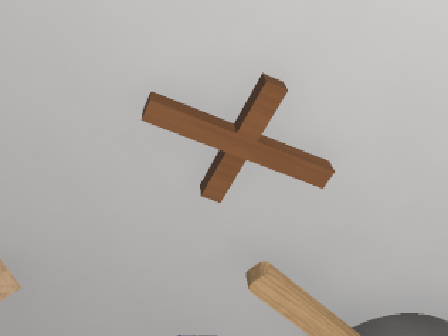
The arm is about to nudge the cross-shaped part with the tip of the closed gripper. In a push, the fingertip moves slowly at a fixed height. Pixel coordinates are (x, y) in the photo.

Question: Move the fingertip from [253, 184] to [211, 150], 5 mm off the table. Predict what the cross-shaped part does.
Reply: It slides, and turns clockwise by about 30° (seen from above).
